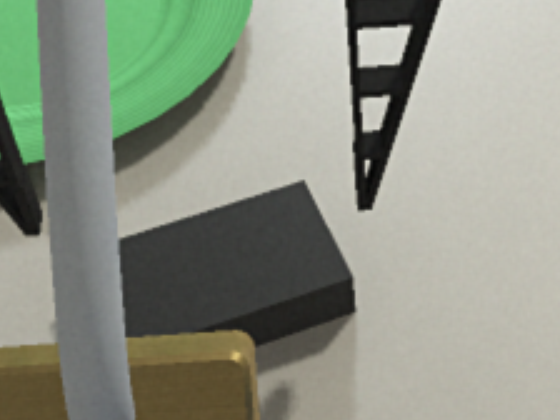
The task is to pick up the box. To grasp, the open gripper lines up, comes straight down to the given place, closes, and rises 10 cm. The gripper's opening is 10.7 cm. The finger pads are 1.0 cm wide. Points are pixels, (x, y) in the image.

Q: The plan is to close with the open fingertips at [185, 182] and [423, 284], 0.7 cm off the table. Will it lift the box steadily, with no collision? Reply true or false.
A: false
